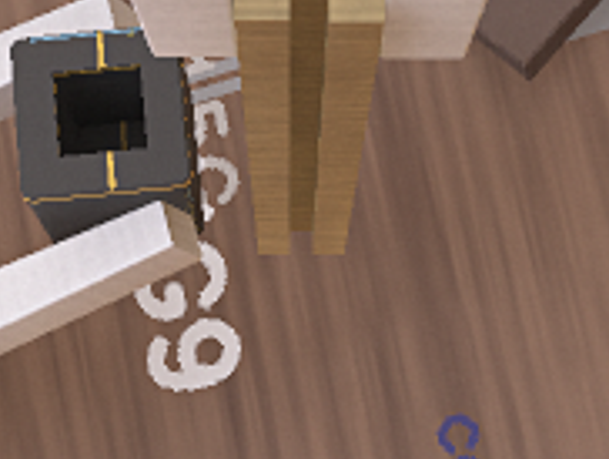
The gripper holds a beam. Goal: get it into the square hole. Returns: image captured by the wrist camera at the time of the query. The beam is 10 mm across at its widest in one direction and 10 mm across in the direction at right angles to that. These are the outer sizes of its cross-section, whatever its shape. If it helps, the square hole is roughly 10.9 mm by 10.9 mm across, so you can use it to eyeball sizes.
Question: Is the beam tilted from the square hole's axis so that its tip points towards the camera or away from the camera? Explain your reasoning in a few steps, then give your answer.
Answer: Tip at (301, 212)
50 mm back along its center line: (305, 80)
If it were straight, that would be at (296, 46)
The difference has a component of 35.0 px towards the camera
At about 11.19 px/mm, that's 35.0 / 11.19 = 3.1 mm
Its tail end leans asin(3.1 / 50) = 4° that way, so its tip points away from the camera
So: away
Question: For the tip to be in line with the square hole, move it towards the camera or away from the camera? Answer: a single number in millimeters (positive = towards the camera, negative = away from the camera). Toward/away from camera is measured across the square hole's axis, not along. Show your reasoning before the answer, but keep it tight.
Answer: Tip at (301, 212), square hole at (99, 110)
Gap along the axis ≈ 6.8 mm
Pushed straight in, it lands at (302, 228)
Its miss has a component of 160.8 px towards the camera
Scale that way ≈ 7.84 px/mm
Offset = 160.8 / 7.84 = 20.5 mm
So: -20.5
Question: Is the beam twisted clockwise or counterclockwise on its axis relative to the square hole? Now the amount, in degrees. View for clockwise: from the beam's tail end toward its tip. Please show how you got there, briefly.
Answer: Across its tip, its midline runs from (259, 212) to (344, 213)
Matched to the square hole, that would run from (259, 216) to (343, 208)
So it's rolled about 6° clockwise
So: clockwise, 6°
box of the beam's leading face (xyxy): [258, 170, 344, 255]
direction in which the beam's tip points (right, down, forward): [-0.01, 0.10, 1.00]
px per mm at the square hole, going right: 8.1
